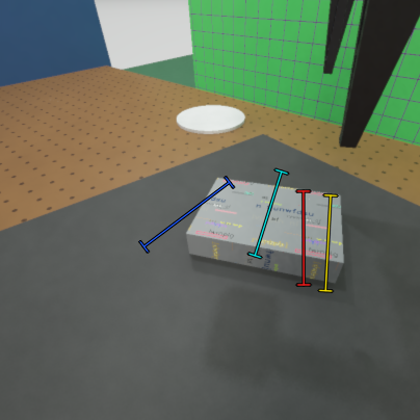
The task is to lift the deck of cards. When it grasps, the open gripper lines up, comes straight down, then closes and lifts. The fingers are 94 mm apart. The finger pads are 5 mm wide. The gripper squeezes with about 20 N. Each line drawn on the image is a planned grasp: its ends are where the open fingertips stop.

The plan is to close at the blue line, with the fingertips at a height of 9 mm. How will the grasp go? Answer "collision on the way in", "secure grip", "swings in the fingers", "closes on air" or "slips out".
slips out
